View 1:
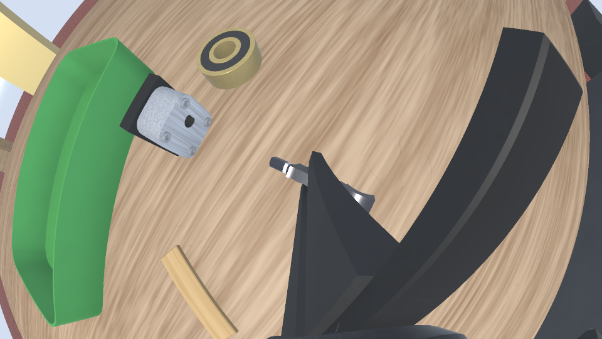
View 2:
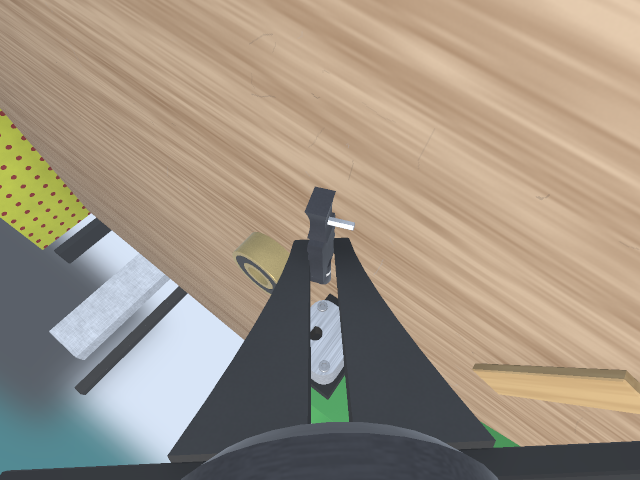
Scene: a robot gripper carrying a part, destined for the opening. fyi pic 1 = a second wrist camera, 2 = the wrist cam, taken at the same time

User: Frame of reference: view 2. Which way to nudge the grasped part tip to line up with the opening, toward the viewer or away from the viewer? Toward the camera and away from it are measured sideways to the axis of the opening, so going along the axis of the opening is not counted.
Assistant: Toward
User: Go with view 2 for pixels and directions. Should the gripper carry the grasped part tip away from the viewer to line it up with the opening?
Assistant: No
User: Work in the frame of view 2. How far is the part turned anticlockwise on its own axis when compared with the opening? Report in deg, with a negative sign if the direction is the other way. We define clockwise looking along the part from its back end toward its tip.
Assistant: +19.6
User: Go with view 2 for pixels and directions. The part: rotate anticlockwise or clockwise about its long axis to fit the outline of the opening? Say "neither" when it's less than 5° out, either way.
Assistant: Clockwise
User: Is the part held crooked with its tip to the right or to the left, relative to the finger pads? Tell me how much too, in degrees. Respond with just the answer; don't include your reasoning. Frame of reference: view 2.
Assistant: 0.3° left
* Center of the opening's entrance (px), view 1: (189, 120)
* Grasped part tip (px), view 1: (272, 160)
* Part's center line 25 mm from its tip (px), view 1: (317, 180)
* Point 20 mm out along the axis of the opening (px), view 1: (215, 132)
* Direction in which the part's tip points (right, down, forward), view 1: [-0.89, -0.40, 0.21]
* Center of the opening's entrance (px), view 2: (315, 333)
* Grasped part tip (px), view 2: (323, 277)
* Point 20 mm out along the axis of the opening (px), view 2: (313, 320)
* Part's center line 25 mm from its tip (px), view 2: (322, 248)
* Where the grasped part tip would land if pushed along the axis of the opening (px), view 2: (324, 320)
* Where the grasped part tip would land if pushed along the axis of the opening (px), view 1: (197, 126)
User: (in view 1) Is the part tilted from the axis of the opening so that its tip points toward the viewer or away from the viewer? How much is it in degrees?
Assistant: 0.0°
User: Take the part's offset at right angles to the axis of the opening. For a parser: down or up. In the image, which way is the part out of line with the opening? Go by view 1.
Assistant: down
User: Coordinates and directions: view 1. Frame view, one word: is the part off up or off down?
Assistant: down
